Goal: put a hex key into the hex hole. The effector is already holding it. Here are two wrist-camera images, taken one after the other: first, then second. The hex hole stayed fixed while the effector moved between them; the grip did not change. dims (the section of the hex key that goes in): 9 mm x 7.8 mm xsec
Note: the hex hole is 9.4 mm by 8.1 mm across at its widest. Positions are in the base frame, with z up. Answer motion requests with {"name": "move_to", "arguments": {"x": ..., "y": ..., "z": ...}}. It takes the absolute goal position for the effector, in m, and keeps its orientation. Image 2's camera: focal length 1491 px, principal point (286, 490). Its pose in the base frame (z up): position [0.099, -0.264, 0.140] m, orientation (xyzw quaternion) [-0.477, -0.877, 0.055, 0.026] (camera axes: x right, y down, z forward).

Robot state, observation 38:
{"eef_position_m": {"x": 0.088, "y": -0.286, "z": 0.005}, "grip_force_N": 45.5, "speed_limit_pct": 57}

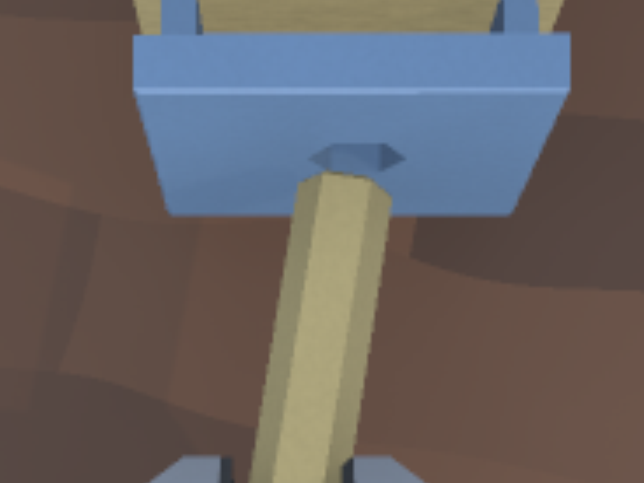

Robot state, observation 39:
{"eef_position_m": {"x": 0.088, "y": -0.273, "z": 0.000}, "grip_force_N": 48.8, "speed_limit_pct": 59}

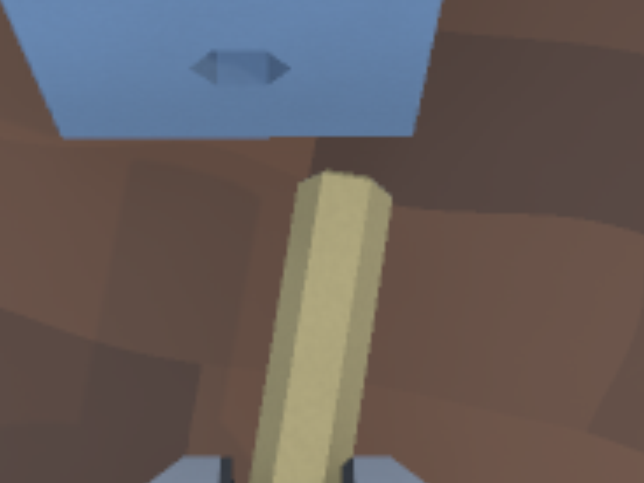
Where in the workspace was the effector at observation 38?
{"x": 0.088, "y": -0.286, "z": 0.005}

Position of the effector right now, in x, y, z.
{"x": 0.088, "y": -0.273, "z": 0.000}

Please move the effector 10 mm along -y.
{"name": "move_to", "arguments": {"x": 0.088, "y": -0.283, "z": 0.000}}
